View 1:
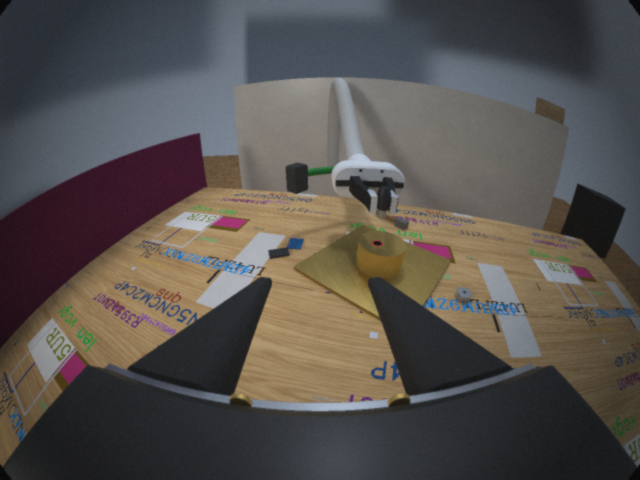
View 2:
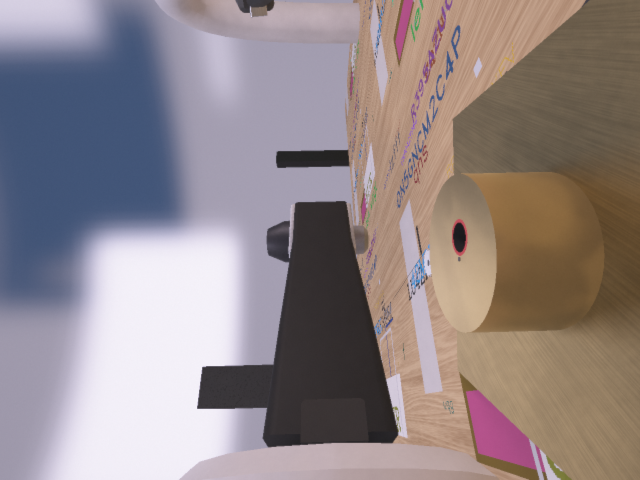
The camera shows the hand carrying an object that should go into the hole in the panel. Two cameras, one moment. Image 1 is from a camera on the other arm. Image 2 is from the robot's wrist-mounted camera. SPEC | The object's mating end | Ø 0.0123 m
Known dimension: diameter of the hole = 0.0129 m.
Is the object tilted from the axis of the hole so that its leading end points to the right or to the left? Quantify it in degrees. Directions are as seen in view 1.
0°
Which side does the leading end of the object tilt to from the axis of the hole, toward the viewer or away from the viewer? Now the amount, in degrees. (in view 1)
0°
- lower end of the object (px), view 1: (381, 217)
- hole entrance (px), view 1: (377, 243)
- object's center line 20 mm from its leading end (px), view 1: (383, 203)
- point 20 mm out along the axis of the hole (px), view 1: (379, 230)
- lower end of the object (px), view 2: (367, 239)
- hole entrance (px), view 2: (459, 237)
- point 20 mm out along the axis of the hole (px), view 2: (412, 238)
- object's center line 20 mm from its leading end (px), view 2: (320, 240)
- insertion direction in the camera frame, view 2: [1.00, -0.02, 0.01]
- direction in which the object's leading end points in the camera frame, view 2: [1.00, -0.03, 0.01]
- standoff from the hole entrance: 39.4 mm
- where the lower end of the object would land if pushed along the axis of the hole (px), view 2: (459, 237)
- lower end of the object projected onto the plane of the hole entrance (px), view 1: (377, 243)
